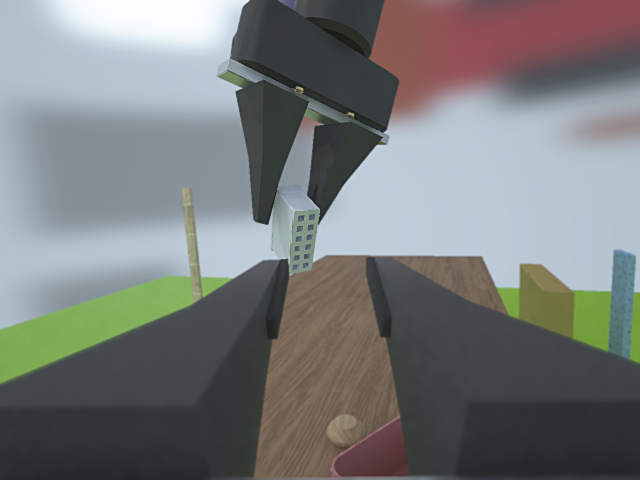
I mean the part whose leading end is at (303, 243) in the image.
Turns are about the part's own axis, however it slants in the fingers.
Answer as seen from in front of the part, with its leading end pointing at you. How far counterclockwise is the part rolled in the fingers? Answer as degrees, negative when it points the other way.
+20
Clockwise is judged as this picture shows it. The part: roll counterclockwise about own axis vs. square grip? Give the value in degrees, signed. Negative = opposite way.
+20
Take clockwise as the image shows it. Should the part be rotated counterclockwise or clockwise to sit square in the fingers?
Clockwise
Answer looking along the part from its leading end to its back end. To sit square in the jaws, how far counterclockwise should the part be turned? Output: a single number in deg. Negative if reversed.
-20
